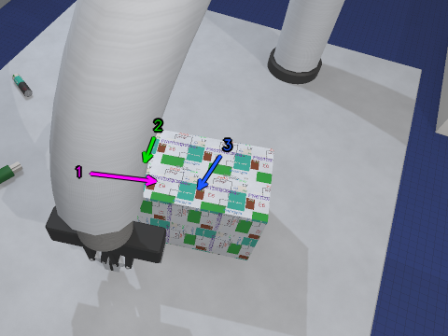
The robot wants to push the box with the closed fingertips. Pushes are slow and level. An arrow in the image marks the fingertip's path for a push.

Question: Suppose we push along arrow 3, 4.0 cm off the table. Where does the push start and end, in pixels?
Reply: From [220, 156] to [199, 188]

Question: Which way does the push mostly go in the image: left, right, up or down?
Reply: down

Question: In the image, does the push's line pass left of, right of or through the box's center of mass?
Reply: Through it

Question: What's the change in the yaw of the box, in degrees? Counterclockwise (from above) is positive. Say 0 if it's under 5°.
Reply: 0
